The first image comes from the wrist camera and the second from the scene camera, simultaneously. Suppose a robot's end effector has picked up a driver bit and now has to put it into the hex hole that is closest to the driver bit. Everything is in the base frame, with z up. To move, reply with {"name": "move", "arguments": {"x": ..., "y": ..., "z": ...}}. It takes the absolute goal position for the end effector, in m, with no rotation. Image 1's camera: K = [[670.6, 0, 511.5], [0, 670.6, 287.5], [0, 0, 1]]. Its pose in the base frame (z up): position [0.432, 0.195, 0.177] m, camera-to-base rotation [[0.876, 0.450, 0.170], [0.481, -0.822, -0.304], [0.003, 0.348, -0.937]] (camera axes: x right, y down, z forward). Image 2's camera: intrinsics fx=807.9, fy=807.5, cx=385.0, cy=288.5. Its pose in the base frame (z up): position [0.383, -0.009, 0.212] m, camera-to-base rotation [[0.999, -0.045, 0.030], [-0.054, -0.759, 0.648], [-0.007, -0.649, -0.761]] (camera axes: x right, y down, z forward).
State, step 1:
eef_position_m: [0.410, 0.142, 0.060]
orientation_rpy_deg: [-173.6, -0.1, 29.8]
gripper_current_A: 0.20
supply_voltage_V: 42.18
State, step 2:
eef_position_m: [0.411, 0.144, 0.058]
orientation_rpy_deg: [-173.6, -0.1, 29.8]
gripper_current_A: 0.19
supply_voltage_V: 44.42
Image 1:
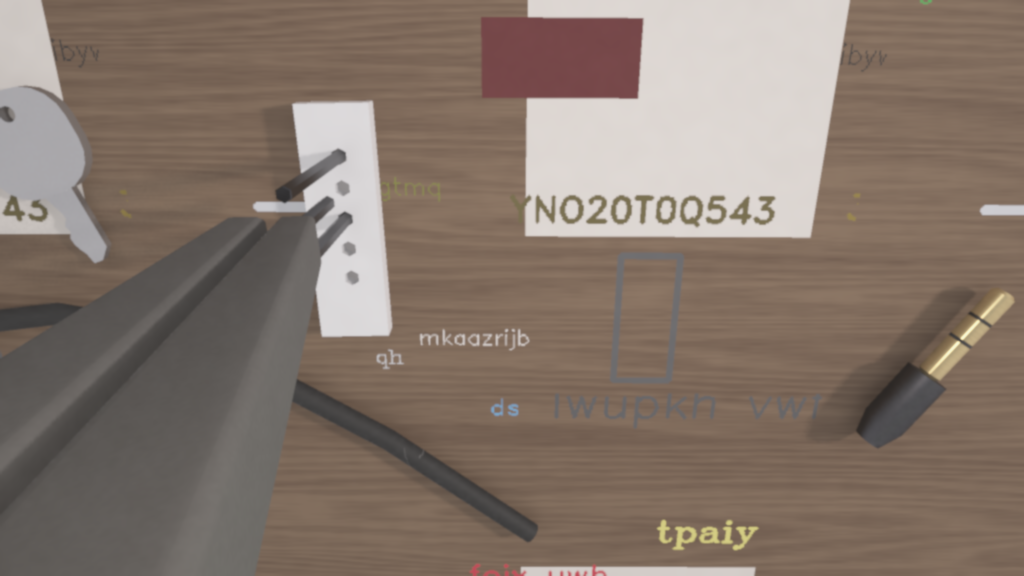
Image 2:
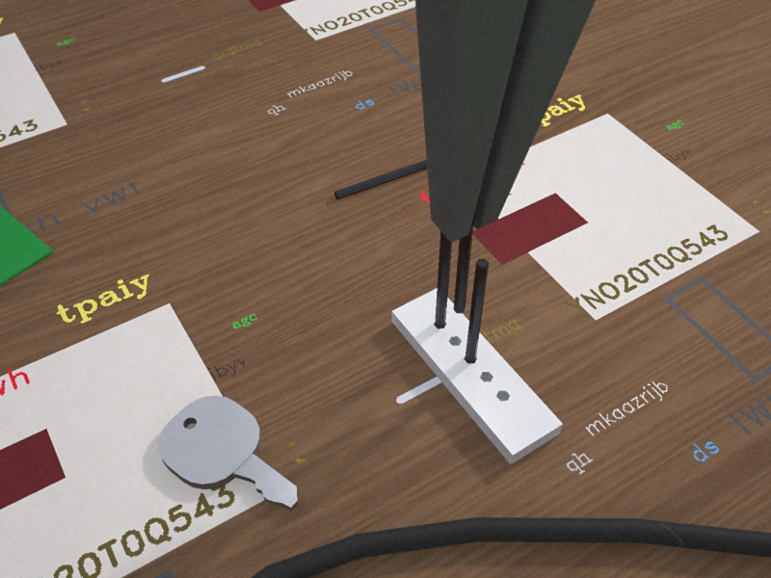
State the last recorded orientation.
[-173.6, -0.1, 29.8]
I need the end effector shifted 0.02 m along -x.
{"name": "move", "arguments": {"x": 0.391, "y": 0.144, "z": 0.058}}
